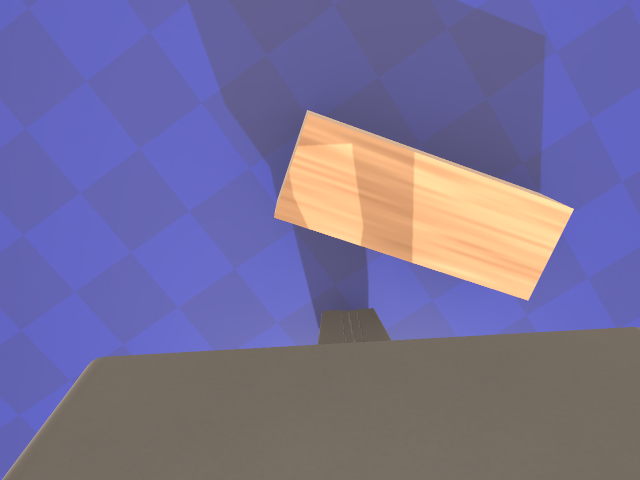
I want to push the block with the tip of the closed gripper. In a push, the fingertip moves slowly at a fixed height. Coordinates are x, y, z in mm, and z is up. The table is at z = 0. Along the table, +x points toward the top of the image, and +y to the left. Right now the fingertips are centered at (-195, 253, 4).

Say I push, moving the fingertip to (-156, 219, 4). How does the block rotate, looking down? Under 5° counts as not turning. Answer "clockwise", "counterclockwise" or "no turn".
counterclockwise

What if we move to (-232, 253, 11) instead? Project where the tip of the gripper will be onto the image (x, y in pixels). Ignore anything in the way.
(348, 460)

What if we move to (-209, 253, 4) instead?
(347, 379)

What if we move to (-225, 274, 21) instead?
(273, 468)

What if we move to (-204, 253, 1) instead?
(347, 357)
